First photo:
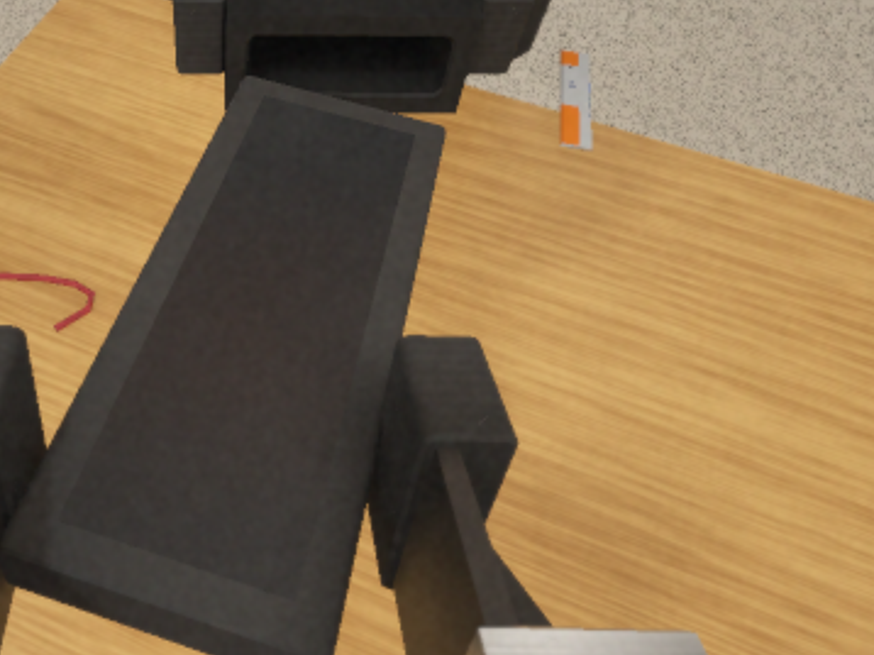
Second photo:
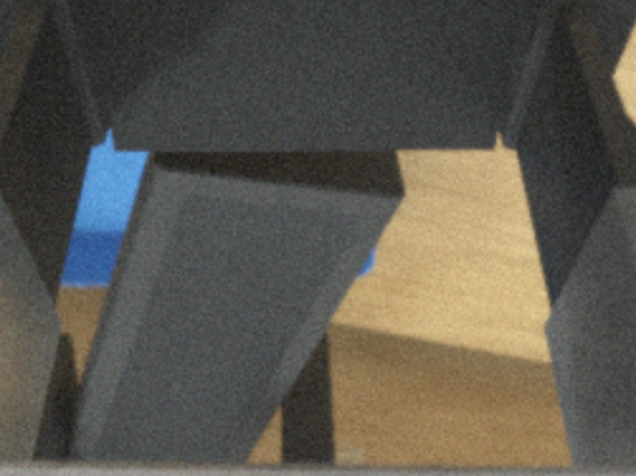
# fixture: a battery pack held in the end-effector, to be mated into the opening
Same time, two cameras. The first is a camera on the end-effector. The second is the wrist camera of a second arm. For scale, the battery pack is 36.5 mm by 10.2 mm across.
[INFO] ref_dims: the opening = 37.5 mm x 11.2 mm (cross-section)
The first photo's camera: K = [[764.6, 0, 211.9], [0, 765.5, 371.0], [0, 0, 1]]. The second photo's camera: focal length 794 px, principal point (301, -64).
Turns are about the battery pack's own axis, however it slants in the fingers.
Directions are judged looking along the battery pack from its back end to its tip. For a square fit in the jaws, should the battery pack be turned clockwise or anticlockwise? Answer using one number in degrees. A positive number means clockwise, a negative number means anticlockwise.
-4

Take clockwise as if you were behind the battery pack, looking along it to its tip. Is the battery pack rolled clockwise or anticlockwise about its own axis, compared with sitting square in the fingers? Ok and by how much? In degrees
4° clockwise

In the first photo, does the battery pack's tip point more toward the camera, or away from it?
away

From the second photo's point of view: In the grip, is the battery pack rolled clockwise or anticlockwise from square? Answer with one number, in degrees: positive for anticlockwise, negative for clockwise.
4

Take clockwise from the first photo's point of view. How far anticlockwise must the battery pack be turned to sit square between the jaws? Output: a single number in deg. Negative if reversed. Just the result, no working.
4

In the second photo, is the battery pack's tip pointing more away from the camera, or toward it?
toward
